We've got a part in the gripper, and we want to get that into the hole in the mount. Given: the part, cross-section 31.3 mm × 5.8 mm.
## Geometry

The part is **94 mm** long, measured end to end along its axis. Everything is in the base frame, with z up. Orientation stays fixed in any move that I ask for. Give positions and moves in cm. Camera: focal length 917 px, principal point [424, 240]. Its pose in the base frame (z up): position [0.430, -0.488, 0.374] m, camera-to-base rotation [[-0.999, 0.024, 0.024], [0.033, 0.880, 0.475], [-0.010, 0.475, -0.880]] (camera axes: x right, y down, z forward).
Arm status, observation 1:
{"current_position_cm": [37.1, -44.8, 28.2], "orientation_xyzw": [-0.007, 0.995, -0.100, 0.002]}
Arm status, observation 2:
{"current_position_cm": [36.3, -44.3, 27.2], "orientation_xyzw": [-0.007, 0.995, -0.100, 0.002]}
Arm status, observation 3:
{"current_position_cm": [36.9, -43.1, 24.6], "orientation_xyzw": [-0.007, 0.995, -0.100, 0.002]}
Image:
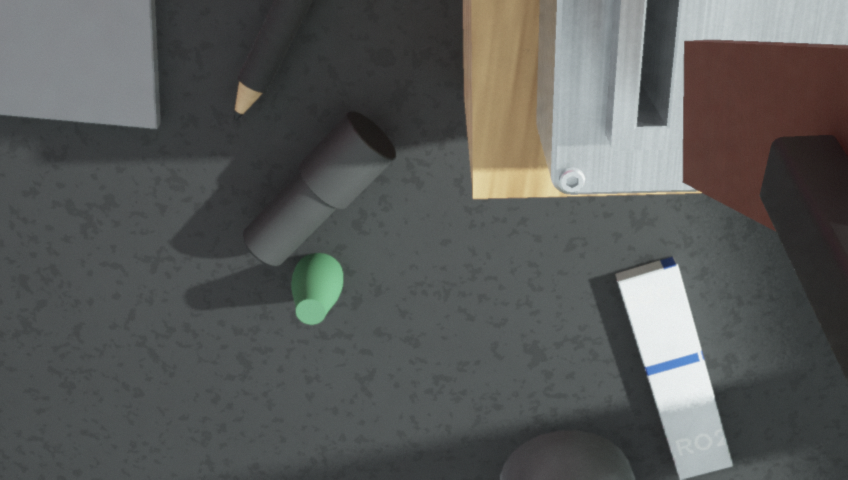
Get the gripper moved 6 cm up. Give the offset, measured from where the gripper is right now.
[0.0, 0.0, 6.0]
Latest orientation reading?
[-0.007, 0.995, -0.100, 0.002]
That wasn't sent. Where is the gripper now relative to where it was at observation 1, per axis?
[-0.2, 1.7, -3.6]
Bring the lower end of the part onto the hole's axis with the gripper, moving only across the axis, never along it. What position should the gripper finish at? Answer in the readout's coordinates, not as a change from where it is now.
[37.2, -43.3, 24.6]
